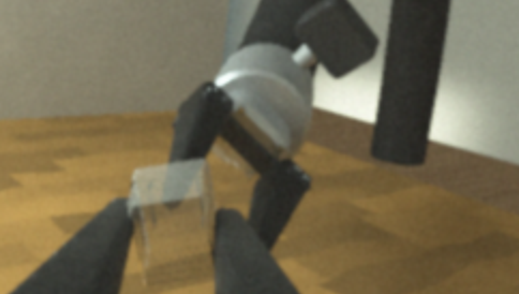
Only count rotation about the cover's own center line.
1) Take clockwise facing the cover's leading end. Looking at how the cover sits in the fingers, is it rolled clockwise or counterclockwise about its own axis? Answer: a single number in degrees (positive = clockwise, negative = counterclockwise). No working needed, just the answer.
15
